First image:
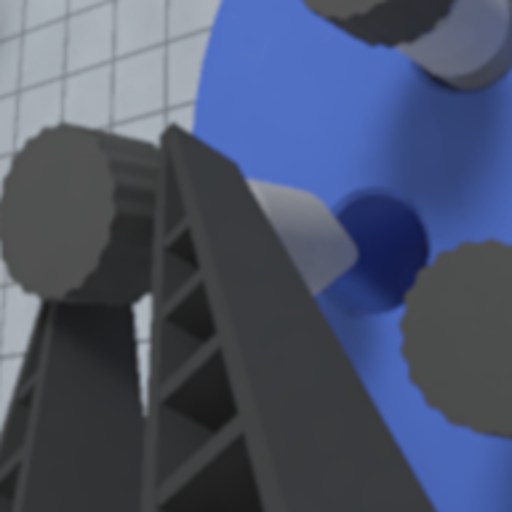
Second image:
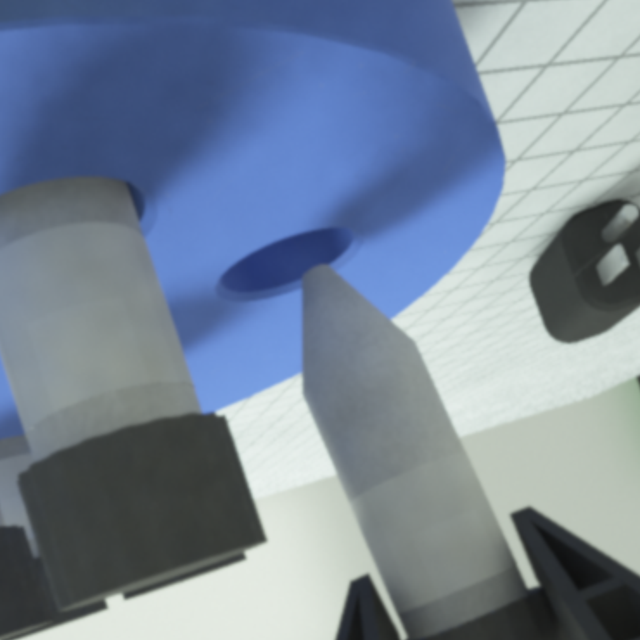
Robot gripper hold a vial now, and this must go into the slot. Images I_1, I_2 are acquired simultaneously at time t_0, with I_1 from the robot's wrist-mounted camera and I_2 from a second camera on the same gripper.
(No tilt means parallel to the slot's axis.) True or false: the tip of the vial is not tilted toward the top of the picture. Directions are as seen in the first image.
False

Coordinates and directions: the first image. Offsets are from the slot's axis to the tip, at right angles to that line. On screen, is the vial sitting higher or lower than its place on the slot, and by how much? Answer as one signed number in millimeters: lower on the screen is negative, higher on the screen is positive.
-2 mm

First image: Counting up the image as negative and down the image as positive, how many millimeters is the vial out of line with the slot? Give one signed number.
+2 mm

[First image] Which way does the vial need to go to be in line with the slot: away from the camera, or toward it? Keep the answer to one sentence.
It needs to go toward the camera.

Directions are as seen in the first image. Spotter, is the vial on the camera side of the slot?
No

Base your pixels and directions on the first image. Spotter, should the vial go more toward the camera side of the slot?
Yes
